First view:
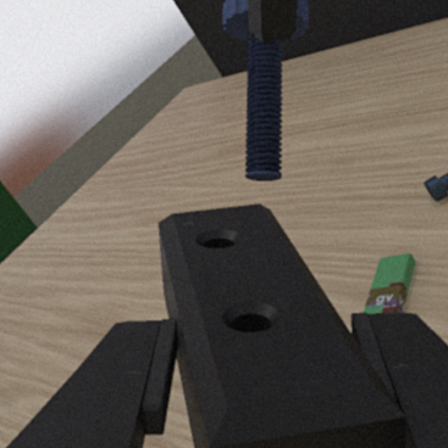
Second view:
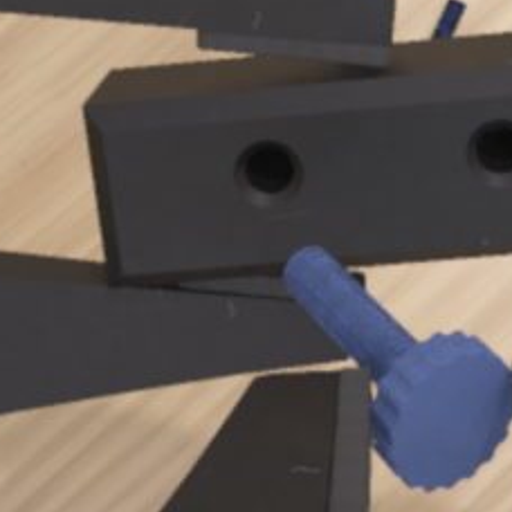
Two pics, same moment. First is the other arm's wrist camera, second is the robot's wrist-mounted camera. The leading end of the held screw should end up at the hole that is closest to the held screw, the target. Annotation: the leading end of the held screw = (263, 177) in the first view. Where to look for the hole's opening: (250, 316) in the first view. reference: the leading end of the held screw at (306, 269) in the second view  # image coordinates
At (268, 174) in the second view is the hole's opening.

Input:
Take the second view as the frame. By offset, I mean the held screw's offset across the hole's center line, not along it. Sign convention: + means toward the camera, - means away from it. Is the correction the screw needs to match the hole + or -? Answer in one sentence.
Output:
The correction is +.
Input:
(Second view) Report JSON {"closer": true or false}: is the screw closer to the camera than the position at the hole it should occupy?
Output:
{"closer": false}
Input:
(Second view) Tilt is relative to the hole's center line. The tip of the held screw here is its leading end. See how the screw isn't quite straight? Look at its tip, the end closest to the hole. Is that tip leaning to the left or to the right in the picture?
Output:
Left
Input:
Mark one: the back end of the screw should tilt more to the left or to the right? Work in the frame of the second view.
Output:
left
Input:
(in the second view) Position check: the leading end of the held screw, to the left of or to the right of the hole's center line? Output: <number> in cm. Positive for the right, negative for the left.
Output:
0.57
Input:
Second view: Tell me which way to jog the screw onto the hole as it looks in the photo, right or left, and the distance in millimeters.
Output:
Left, 5.7 millimeters
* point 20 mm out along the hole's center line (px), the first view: (243, 169)
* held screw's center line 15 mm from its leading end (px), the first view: (264, 70)
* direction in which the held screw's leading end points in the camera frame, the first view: [-0.04, 0.95, -0.32]
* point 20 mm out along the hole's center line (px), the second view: (246, 252)
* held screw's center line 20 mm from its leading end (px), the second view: (421, 388)
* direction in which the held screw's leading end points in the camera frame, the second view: [-0.49, -0.25, 0.84]
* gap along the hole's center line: 1.69 cm
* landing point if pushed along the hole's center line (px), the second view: (317, 201)
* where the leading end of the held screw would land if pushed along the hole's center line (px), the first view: (268, 295)
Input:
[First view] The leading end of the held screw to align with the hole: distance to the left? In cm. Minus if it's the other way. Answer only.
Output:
0.25
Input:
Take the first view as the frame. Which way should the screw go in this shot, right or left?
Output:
It should go left.
